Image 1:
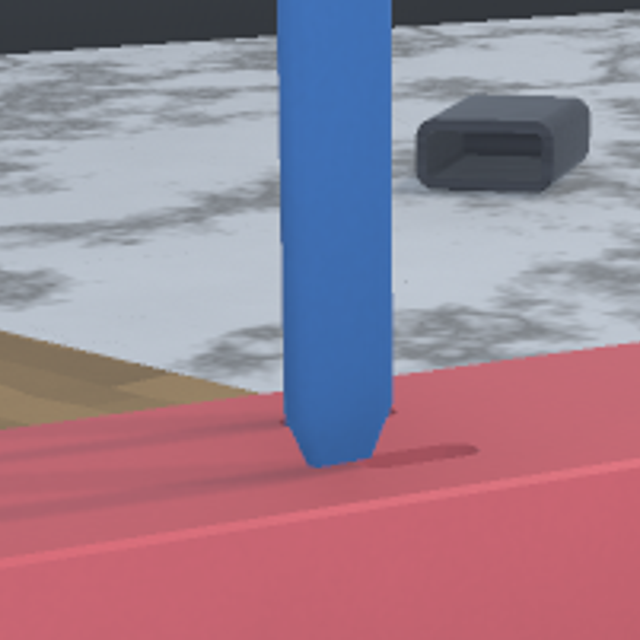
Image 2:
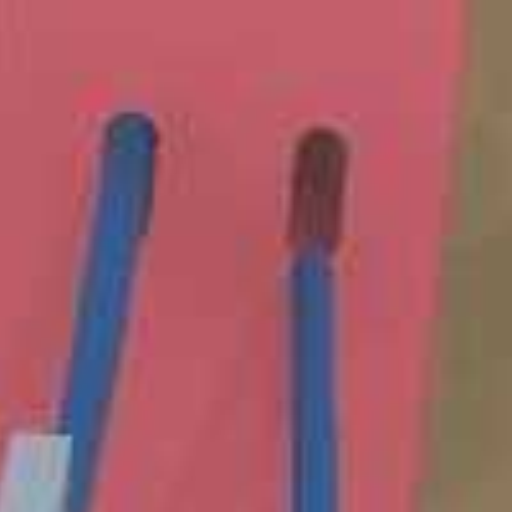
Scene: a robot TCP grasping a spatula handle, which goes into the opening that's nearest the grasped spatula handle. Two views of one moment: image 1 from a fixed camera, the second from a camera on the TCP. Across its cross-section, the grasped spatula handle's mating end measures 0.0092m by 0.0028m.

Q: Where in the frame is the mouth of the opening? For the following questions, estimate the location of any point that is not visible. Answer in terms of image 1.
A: (417,455)

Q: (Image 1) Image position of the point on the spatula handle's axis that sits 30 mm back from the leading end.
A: (334,56)

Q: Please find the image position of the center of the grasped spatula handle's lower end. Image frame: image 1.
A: (339,460)

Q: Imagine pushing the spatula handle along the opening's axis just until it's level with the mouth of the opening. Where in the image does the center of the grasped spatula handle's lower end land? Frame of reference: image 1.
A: (339,468)

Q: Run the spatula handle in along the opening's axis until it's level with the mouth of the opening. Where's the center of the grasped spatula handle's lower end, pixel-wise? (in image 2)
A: (312,287)

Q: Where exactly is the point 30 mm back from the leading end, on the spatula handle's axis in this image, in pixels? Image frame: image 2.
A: (314,448)

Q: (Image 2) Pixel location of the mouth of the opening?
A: (317,196)

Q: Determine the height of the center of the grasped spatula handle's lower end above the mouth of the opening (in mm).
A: 1 mm

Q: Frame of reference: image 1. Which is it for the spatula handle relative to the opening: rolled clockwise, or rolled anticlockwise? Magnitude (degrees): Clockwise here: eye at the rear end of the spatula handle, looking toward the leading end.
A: anticlockwise, 6°

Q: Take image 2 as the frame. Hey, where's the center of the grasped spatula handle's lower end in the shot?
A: (312,290)

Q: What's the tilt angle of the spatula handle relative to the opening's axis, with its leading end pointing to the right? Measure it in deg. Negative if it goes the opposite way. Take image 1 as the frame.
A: 0

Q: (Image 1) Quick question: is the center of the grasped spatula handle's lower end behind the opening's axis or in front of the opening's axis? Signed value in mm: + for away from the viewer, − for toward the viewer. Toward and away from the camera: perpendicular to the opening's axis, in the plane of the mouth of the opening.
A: -3

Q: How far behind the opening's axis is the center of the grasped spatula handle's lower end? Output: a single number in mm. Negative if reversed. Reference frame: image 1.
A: -3

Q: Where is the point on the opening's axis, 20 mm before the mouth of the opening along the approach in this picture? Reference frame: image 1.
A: (417,195)
